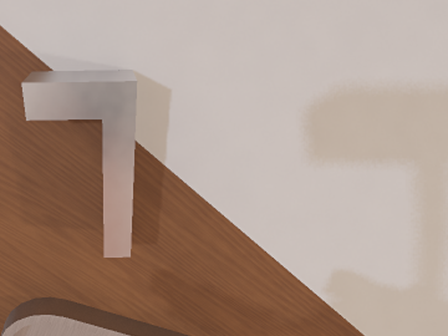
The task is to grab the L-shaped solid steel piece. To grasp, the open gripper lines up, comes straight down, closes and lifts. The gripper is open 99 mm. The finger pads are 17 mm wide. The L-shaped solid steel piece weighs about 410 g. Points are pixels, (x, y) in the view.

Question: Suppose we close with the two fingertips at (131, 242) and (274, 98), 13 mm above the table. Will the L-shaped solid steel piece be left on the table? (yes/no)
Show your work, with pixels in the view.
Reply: Way in: a finger hits the L-shaped solid steel piece at (129, 256).
Answer: yes
